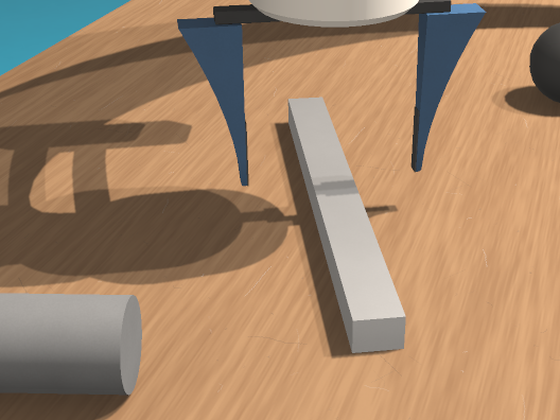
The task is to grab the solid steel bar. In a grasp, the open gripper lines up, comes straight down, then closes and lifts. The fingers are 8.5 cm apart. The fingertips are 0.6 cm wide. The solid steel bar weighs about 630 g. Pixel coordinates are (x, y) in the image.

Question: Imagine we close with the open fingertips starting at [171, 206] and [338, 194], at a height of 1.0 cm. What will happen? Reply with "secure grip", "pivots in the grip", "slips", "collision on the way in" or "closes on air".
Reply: collision on the way in
